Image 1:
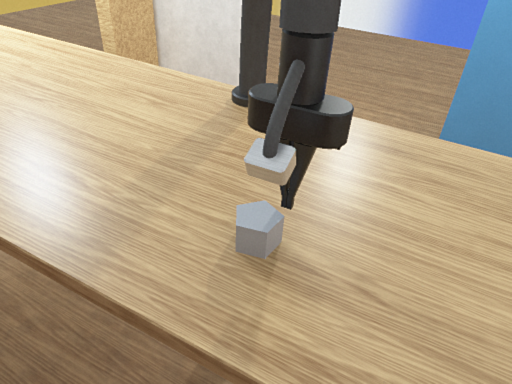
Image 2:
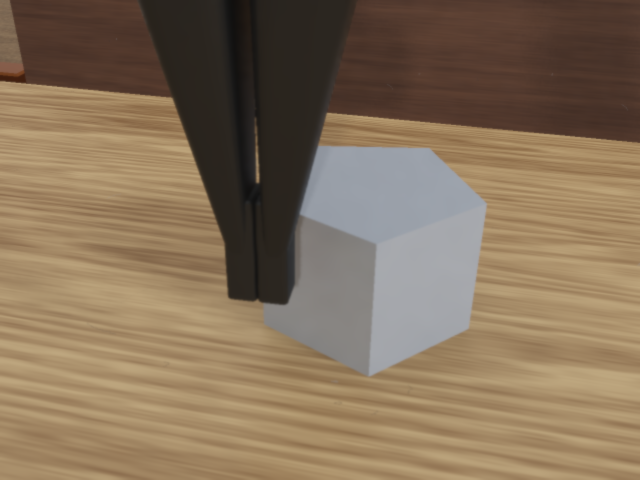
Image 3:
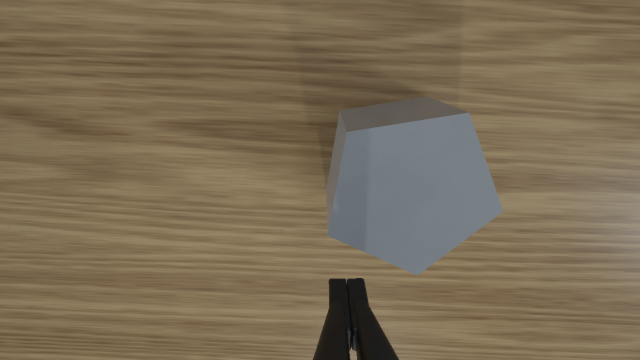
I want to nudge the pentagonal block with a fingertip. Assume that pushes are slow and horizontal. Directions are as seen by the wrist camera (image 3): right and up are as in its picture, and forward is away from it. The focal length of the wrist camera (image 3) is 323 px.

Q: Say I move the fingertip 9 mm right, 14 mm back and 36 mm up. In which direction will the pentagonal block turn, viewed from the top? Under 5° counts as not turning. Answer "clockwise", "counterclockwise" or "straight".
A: clockwise
